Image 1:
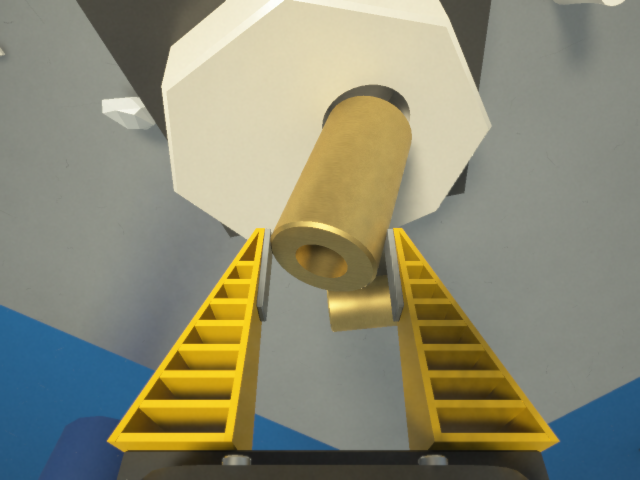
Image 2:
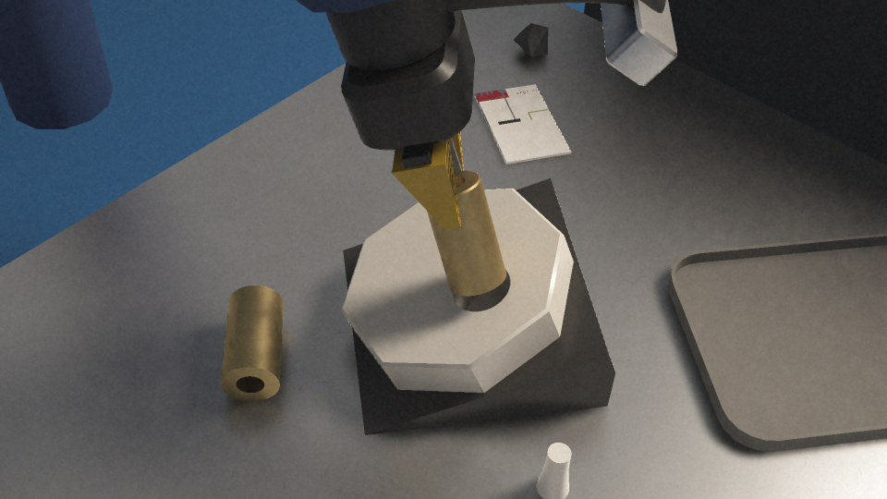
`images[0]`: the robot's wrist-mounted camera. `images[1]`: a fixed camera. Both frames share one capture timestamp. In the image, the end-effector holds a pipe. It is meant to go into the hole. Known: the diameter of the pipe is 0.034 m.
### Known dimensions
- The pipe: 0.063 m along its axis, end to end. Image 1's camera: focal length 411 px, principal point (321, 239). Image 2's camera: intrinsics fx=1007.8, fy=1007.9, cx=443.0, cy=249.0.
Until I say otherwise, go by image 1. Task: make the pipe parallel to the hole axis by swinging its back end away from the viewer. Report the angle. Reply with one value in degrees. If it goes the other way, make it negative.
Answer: 8

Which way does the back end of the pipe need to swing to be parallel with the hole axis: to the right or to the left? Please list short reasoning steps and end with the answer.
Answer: Tip at (368, 134)
50 mm back along its center line: (333, 229)
If it were straight, that would be at (392, 237)
The difference has a component of 55.2 px to the left
At about 3.12 px/mm, that's 55.2 / 3.12 = 17.7 mm
Its back end leans asin(17.7 / 50) = 21° that way, so its tip points to the right
=> Right

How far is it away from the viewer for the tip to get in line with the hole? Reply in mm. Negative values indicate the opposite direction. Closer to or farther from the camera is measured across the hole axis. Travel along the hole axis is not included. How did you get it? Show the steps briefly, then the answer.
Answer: Image 1: tip at (368, 134), hole at (366, 123)
Image 2: tip at (477, 280), hole at (481, 286)
Let g be the gap along the axis, d the offset away from image 1's camera, and s the offset to the right in image 1
s ≈ -0.1 mm
In image 1 it looks 4.2 mm out along the axis: 0.64 g + 0.77 d = 4.2
In image 2 it looks 0.0 mm across the axis (right is positive): -1.0 d - 0.09 s = 0.0
Solving: g = 6.6 mm, d = 0.0 mm
=> 0.0
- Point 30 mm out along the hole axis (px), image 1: (378, 177)
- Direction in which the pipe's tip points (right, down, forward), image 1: [0.29, -0.76, 0.58]
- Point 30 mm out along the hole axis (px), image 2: (466, 255)
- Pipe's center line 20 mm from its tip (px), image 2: (469, 250)
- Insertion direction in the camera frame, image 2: [0.31, 0.61, 0.73]
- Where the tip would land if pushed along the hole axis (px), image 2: (481, 286)
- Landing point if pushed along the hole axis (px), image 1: (365, 124)

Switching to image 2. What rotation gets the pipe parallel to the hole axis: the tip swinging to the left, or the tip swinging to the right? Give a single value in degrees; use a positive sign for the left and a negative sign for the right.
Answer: -9

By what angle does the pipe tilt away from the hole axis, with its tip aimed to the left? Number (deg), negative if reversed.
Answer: 9

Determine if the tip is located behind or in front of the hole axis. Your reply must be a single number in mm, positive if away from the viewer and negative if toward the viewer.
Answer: 0.1
